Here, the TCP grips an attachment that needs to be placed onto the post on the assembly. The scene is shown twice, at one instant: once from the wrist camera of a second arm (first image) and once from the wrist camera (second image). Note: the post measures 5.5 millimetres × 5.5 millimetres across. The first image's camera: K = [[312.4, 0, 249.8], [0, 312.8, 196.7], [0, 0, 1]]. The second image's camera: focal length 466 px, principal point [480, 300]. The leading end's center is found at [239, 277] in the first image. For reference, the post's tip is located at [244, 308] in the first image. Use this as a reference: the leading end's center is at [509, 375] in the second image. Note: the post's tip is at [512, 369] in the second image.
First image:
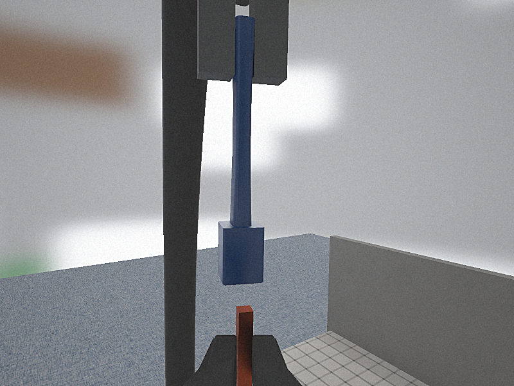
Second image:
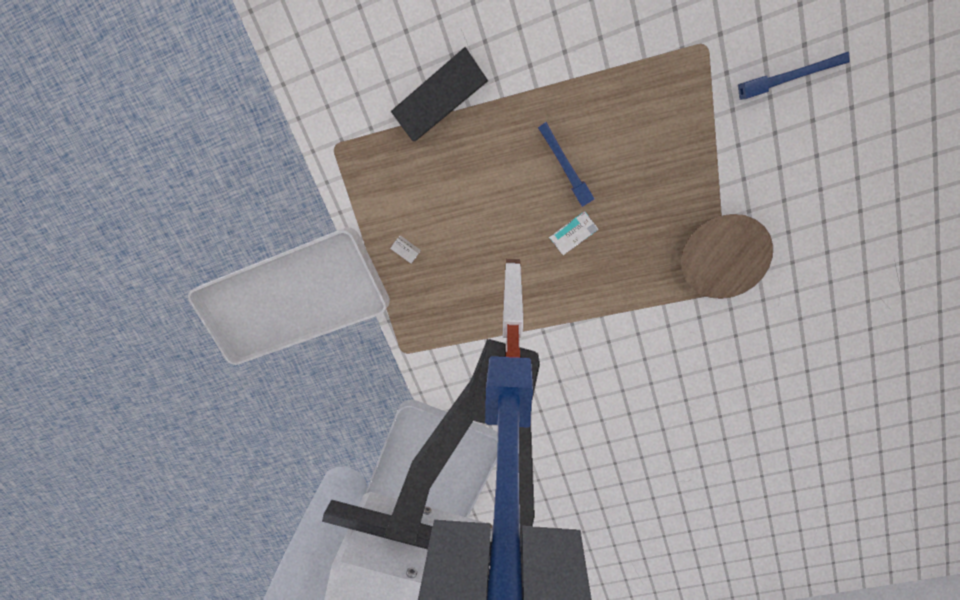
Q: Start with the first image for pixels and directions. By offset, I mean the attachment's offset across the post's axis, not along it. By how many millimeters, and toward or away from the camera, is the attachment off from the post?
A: 3 mm away from the camera.
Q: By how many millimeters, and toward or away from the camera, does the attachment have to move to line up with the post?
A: 3 mm toward the camera.
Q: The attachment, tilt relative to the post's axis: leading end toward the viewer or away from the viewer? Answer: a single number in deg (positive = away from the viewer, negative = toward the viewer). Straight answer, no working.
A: +0.4
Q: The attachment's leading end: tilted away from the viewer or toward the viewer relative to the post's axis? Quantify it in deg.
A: away, 0.4°
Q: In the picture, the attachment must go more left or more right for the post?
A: More right
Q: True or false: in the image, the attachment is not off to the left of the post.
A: False
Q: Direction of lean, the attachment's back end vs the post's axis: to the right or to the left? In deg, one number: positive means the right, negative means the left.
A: -0.2
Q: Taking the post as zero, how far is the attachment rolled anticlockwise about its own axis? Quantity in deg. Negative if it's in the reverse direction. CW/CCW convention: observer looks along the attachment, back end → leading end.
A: 0.0
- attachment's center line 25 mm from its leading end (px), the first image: [240, 212]
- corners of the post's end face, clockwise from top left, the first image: [236, 306], [250, 305], [253, 311], [238, 312]
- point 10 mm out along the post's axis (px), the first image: [245, 283]
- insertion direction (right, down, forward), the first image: [-0.02, 1.00, 0.08]
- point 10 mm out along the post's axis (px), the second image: [512, 382]
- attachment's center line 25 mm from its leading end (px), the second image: [508, 414]
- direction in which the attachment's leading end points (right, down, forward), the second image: [0.07, -0.35, 0.93]
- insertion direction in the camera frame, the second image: [0.07, -0.35, 0.94]
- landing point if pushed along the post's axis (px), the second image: [509, 361]
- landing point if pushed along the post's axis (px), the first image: [239, 305]
